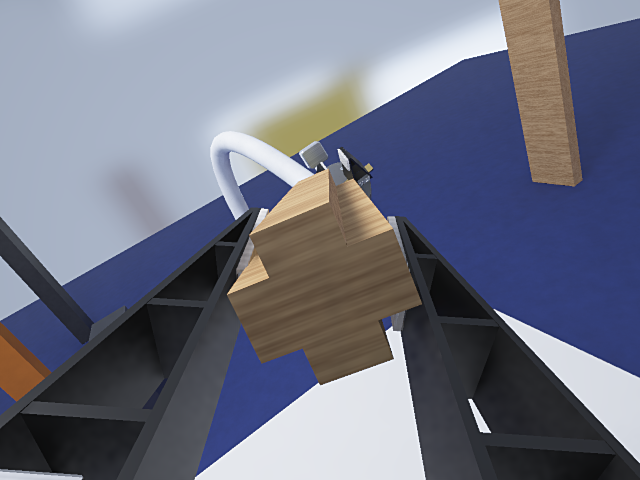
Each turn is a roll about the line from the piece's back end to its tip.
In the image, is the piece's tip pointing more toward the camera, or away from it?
away

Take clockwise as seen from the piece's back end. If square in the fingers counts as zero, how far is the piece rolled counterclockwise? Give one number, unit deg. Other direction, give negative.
26
